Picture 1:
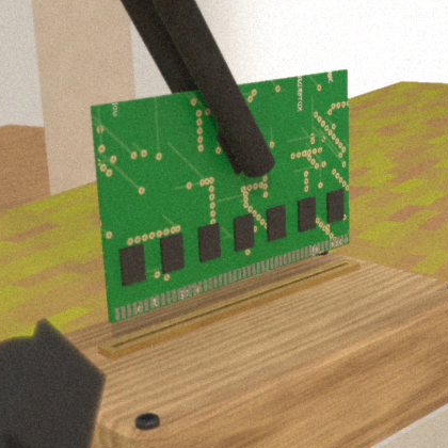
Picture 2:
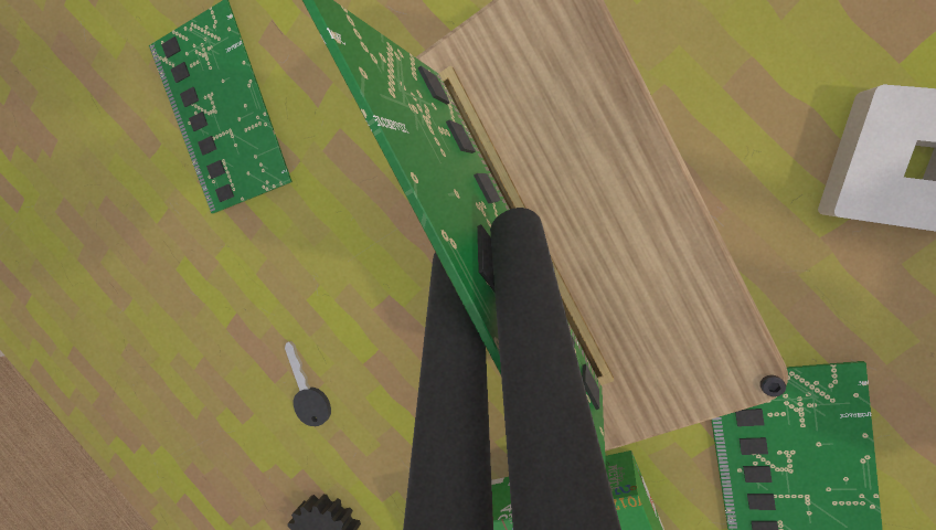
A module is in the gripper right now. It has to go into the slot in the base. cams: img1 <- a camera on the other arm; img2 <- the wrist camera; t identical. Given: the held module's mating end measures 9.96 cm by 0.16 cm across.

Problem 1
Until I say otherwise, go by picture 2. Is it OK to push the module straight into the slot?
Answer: Yes. It's lined up and straight, so guide it straight in.
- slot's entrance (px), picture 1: [243, 299]
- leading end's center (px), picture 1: [242, 278]
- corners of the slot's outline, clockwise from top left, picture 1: [116, 343], [341, 263], [346, 264], [120, 344]
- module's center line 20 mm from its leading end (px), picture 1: [239, 216]
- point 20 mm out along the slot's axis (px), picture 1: [241, 238]
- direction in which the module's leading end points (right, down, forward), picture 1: [0.02, 0.95, 0.30]
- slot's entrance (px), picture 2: [523, 231]
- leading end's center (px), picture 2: [519, 234]
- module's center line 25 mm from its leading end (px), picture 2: [502, 247]
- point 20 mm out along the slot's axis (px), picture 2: [511, 239]
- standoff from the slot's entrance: 6.9 mm
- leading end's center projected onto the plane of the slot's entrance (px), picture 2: [523, 231]
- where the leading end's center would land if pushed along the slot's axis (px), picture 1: [243, 299]
